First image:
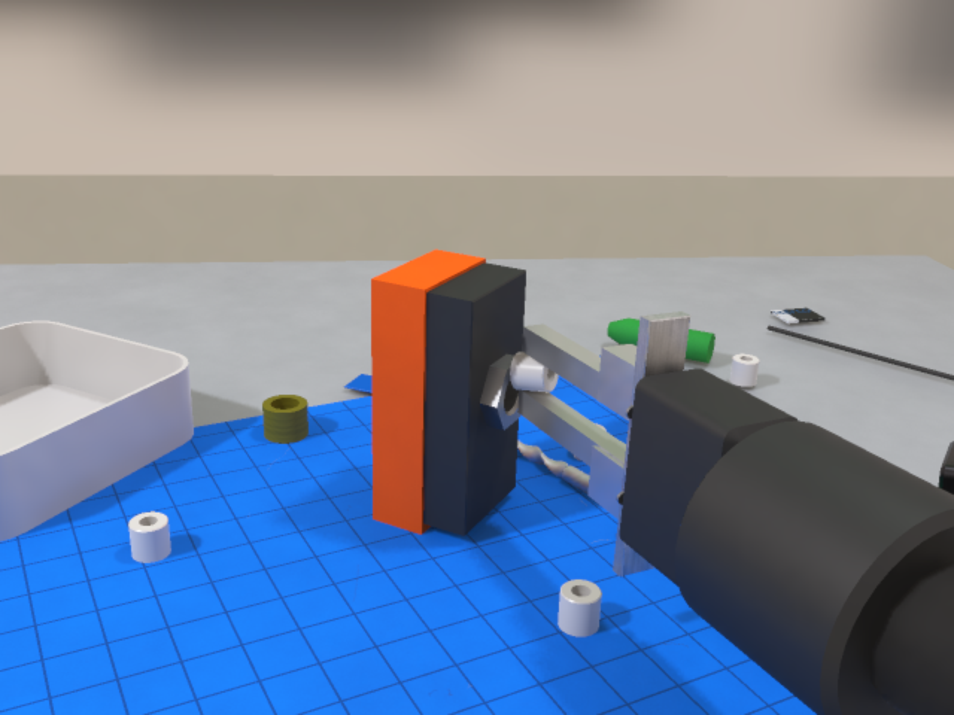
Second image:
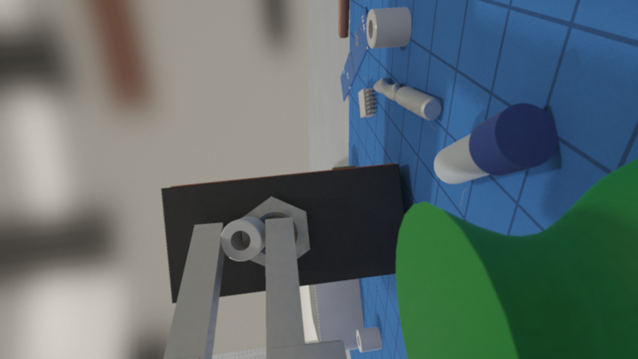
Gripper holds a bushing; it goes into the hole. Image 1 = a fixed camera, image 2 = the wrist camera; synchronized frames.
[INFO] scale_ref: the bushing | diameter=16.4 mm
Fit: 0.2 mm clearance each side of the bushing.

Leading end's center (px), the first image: (518, 370)
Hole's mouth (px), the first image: (513, 394)
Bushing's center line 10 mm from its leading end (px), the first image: (539, 372)
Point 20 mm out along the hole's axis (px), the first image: (555, 403)
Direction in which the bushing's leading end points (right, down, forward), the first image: [-0.88, -0.07, 0.48]
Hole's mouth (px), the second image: (275, 234)
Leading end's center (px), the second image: (249, 235)
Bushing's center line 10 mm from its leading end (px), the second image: (243, 238)
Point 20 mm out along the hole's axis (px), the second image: (274, 239)
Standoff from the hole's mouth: 1 mm
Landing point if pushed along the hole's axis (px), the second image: (249, 235)
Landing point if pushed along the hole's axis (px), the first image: (515, 370)

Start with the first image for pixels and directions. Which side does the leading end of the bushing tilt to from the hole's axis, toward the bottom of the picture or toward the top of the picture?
Down

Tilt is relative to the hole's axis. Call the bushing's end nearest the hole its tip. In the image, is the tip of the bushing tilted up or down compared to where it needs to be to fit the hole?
down

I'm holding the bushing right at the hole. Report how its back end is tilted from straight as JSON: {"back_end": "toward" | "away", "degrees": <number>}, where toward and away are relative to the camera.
{"back_end": "toward", "degrees": 4}

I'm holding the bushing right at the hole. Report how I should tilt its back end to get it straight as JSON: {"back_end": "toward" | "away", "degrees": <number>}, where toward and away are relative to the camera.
{"back_end": "away", "degrees": 4}

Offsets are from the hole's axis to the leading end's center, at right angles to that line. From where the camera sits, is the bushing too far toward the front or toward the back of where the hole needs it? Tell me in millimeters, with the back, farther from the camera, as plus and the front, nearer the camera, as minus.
-4 mm
